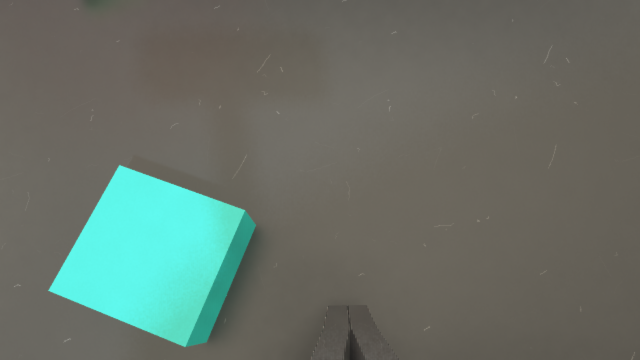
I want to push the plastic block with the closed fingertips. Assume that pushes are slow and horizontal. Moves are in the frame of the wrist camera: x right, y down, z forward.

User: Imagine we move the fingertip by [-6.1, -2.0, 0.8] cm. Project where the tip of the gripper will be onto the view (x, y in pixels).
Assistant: [210, 272]

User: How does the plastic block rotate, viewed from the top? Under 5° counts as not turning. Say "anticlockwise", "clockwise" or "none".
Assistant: none
